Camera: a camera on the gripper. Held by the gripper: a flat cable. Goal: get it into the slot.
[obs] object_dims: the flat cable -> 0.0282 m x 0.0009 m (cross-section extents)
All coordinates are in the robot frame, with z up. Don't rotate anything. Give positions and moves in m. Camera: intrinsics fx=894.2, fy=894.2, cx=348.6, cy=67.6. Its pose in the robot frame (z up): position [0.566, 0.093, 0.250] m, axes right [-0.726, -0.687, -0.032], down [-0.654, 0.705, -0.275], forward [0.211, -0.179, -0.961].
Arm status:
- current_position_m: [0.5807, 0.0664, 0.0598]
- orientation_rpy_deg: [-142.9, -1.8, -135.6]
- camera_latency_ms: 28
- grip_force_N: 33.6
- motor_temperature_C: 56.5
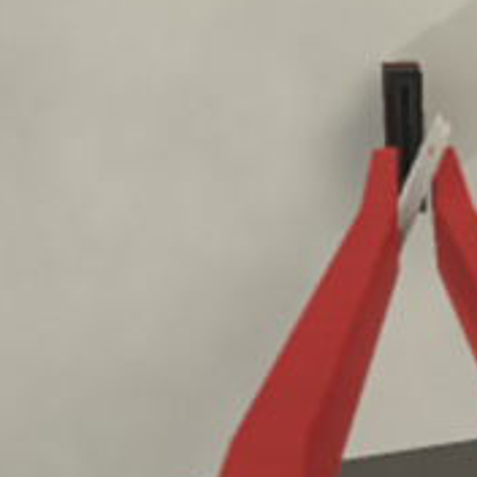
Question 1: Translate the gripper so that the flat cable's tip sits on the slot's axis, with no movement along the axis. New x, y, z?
[0.5848, 0.0638, 0.0613]
